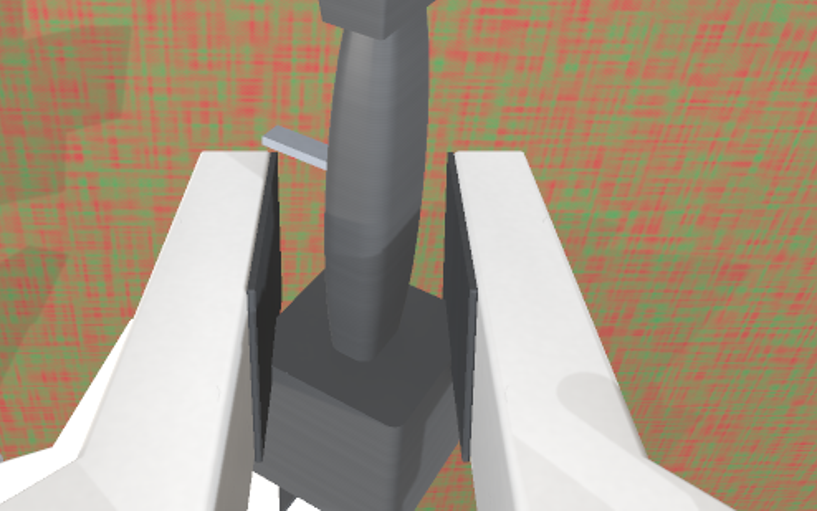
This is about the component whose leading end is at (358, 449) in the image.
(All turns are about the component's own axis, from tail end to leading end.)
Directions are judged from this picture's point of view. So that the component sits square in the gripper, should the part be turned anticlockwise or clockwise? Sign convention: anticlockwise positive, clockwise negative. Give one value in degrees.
+31
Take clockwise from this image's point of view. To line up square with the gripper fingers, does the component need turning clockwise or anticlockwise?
anticlockwise
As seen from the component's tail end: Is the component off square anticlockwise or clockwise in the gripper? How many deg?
clockwise, 31°
